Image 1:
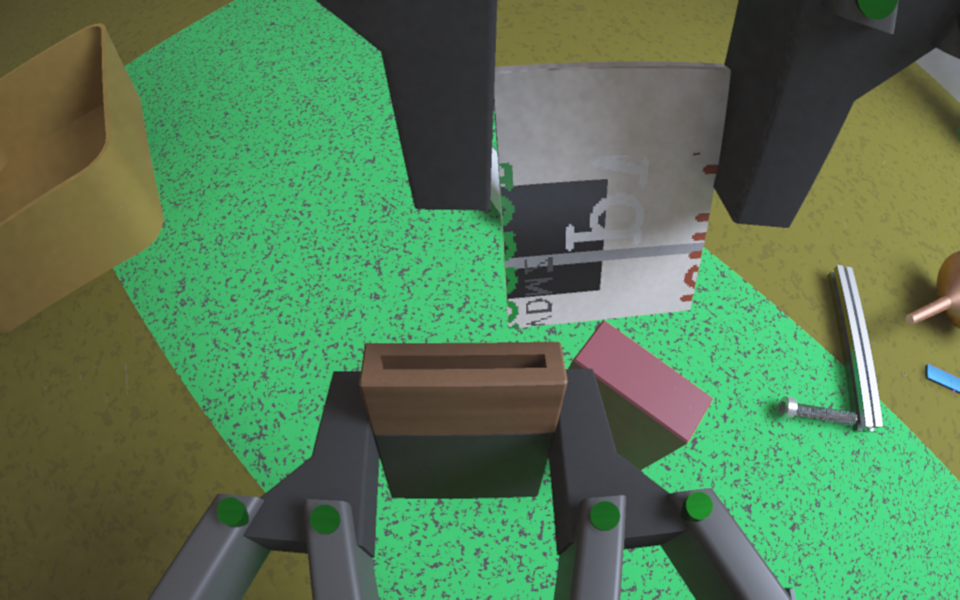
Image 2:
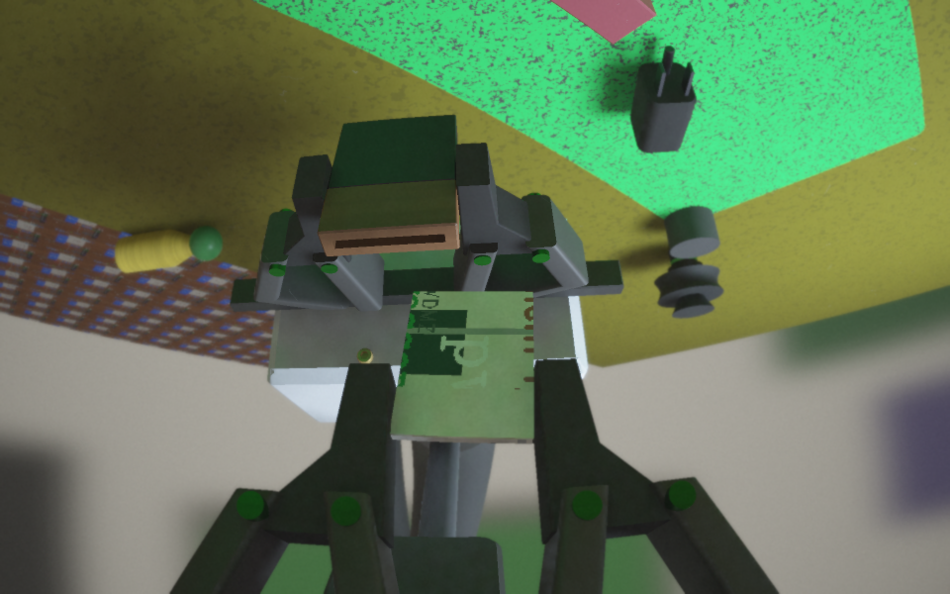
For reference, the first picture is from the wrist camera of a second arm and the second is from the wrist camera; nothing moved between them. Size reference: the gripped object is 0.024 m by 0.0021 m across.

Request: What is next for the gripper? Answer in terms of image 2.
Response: Swing the gripped object's tail end 6° right and 4° away from the camera, pivoting on its leading end. Move the gripped object 18 mm left and 1 mm toward the camera. Then slide it straight in.
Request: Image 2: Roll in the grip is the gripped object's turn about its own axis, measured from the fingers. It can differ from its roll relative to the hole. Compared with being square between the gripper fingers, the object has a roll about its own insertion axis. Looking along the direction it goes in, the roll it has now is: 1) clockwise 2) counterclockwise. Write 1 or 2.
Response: 2
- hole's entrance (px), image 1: (462, 362)
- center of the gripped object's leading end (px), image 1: (600, 314)
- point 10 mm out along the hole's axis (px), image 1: (462, 314)
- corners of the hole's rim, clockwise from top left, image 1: (380, 355), (545, 354), (546, 367), (379, 369)
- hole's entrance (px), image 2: (388, 241)
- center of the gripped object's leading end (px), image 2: (473, 294)
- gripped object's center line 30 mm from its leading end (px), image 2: (461, 429)
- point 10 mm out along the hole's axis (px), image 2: (384, 278)
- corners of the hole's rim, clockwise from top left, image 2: (331, 240), (444, 233), (445, 242), (334, 248)
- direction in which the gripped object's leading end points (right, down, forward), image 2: [0.06, -0.76, 0.65]
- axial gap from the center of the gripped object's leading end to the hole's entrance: 13 mm
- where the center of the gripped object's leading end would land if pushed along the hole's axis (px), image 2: (471, 246)
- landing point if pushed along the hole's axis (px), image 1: (584, 375)
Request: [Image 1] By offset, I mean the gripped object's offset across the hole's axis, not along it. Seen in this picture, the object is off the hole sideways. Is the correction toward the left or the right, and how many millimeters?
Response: Toward the left, 18 mm
